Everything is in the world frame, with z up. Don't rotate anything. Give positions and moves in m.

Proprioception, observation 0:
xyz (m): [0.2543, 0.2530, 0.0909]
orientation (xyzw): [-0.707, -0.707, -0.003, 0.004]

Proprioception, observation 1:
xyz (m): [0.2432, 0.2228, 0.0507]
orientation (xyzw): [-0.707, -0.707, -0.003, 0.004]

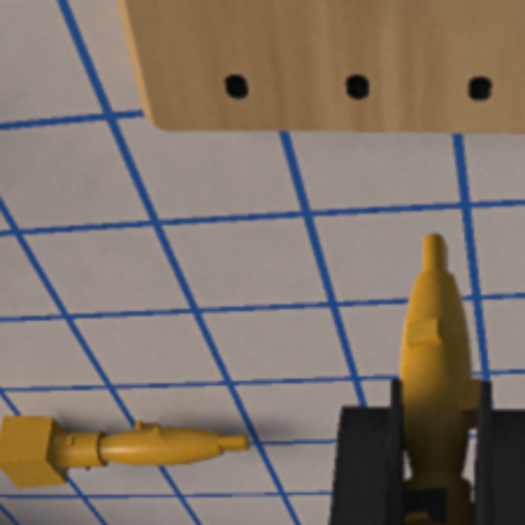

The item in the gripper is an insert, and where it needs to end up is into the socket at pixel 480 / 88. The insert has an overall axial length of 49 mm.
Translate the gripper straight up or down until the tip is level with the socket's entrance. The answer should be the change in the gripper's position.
[0.0000, 0.0000, -0.0216]
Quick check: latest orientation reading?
[-0.707, -0.707, -0.003, 0.004]
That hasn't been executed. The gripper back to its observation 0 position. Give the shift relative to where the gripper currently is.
[0.0111, 0.0302, 0.0402]
